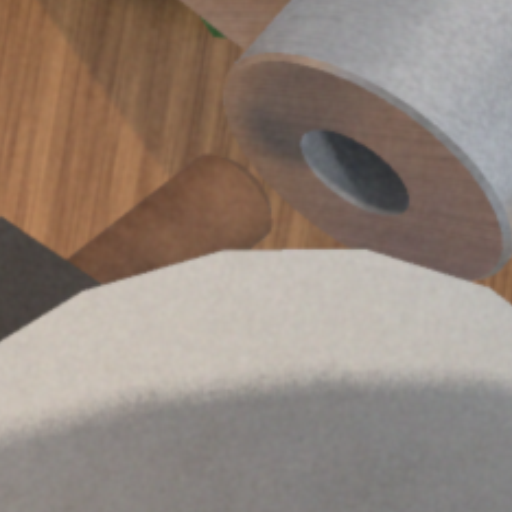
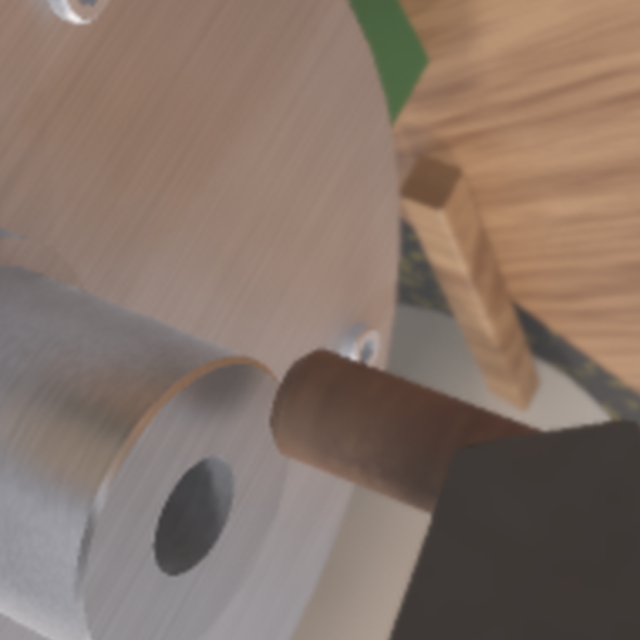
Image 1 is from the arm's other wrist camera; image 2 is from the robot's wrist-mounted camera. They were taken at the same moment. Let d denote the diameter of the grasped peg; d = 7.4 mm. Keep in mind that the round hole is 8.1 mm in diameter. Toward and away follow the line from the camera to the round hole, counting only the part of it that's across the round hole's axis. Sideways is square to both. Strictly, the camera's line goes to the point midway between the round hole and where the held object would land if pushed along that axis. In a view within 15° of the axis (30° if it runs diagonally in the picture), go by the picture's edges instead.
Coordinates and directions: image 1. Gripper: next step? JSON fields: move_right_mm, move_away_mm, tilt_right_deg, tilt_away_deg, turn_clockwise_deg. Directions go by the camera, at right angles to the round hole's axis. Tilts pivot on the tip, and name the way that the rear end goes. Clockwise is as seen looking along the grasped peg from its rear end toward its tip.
{"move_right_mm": 5.1, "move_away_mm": -7.9, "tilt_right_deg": 9, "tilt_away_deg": 3, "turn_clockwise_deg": 0}
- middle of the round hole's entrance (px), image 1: [353, 173]
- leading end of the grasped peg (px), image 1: [241, 188]
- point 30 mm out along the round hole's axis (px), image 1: [83, 505]
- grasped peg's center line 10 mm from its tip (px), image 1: [145, 265]
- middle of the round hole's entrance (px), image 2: [195, 516]
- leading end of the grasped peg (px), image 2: [290, 396]
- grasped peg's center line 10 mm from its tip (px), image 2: [427, 449]
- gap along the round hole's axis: 2 mm
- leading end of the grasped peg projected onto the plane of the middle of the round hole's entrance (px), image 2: [260, 384]
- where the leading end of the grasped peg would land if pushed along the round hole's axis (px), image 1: [260, 166]
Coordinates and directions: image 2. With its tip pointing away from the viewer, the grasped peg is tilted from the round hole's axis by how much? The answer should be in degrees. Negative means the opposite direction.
-10
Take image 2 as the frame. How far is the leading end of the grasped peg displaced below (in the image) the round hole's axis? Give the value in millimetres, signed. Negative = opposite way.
-9
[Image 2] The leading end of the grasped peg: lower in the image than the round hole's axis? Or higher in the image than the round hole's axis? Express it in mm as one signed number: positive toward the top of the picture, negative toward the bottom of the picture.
9
